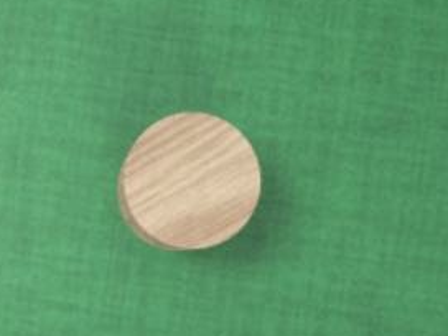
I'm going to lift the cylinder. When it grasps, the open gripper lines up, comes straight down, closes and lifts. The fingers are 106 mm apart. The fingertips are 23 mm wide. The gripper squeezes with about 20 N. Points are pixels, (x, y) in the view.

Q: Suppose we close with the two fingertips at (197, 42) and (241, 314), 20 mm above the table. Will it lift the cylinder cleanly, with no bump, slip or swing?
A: Yes
